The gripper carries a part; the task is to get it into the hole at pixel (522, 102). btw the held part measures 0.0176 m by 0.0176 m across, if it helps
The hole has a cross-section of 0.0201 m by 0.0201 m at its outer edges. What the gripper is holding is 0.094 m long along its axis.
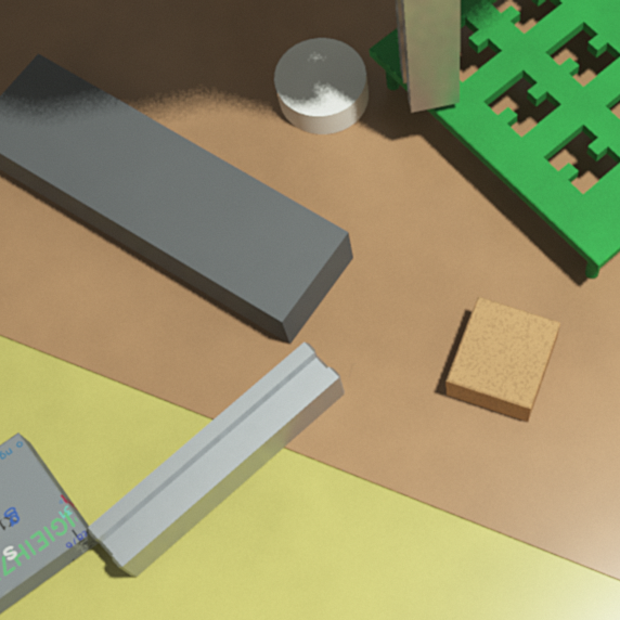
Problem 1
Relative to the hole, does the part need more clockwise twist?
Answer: No.
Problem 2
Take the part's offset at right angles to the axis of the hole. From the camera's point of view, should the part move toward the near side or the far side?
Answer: Toward the near side.
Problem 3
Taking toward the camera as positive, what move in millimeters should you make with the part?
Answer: 2.6 mm
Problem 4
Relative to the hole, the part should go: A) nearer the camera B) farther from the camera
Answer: A
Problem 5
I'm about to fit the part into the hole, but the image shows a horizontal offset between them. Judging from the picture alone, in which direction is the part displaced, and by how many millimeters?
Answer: Left, 33.3 mm.
